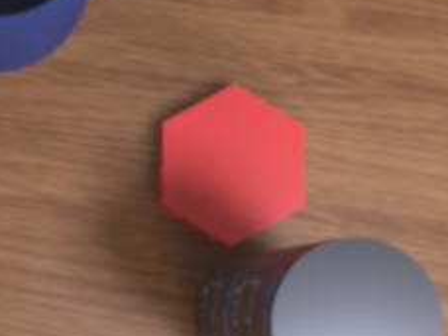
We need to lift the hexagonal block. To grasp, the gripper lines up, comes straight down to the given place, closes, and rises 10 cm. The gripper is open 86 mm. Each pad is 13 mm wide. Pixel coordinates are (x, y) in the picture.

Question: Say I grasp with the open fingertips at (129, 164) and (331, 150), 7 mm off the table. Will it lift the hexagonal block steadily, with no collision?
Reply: Yes
